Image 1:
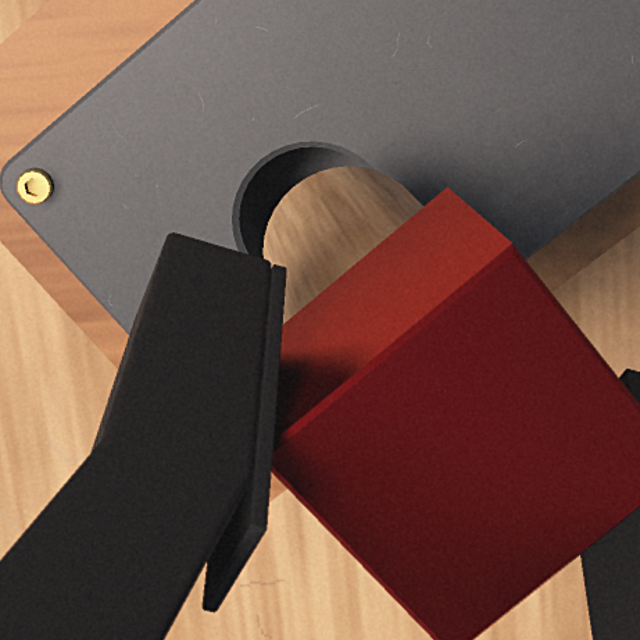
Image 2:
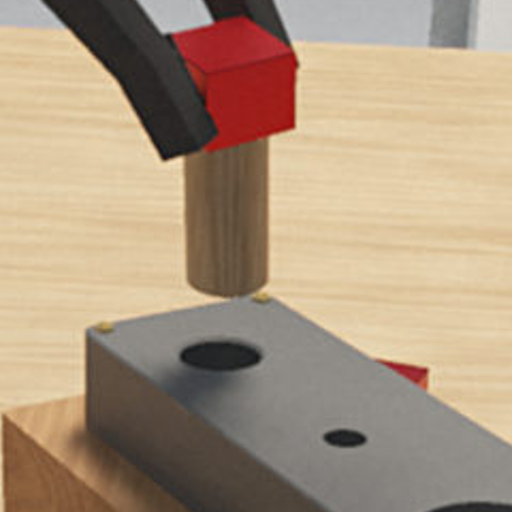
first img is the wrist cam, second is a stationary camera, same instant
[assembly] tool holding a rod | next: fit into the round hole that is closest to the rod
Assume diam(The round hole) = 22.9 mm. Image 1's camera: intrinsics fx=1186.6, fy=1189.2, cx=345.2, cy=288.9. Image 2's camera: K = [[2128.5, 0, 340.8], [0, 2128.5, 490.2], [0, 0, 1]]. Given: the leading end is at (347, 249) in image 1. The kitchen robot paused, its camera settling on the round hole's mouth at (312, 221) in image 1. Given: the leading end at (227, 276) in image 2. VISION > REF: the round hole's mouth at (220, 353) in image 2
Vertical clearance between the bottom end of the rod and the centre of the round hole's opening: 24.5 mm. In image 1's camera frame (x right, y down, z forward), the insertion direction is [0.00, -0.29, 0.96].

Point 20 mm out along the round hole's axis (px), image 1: (308, 256)
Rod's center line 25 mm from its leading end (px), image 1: (383, 306)
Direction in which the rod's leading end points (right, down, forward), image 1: [-0.16, -0.29, 0.94]
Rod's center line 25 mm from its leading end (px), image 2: (226, 193)
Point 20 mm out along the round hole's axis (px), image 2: (222, 285)
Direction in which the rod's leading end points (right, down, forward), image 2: [-0.02, 0.81, 0.58]
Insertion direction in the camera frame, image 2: [-0.05, 0.90, 0.44]
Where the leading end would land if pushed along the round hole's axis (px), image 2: (225, 361)
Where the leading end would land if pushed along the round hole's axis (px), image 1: (347, 208)

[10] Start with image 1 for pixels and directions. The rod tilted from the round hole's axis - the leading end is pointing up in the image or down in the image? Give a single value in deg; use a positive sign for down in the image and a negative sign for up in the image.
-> 0

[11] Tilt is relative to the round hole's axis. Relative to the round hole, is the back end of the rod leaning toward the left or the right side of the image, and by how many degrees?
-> Toward the right side, 10 degrees

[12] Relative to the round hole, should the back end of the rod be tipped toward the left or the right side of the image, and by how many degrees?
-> Toward the left side, 10 degrees

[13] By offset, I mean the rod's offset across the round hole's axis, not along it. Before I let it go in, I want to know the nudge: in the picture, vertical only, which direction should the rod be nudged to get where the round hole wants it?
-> Down

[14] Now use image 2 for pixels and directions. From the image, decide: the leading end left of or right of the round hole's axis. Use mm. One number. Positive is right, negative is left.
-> 1.4

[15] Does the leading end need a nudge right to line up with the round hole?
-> No

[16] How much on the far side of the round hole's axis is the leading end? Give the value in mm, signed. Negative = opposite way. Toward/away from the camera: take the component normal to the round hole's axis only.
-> -5.6

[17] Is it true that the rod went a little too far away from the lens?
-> No
